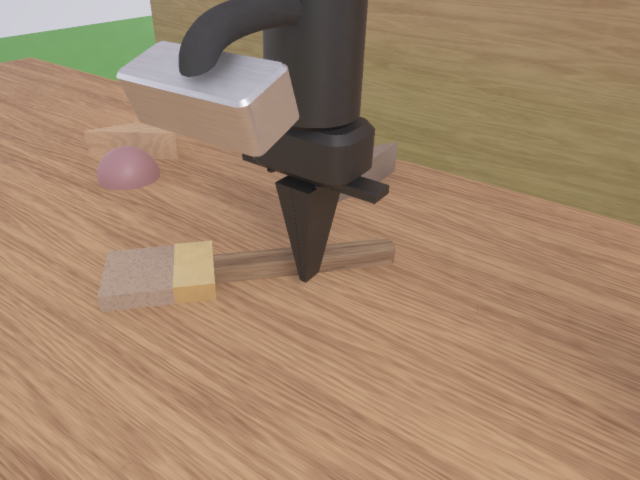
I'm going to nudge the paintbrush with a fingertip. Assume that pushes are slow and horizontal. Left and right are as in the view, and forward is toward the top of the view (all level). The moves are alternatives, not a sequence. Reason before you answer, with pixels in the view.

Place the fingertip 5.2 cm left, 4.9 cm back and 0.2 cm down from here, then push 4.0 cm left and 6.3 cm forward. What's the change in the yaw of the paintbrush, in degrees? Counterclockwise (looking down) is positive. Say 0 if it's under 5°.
Center of mass: (221, 267)
Path: (218, 328) to (176, 265)
Looking along the push, its line passes 2.5 cm left of the center of mass.
Pushing on the left turns it clockwise.
Answer: -20

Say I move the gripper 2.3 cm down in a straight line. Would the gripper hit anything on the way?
Path of the gripper's tip: (309, 277) to (308, 304)
Height above the table: 0.8 cm to -1.5 cm
After 0.9 cm, a finger hits the table at (304, 291).
Answer: Yes
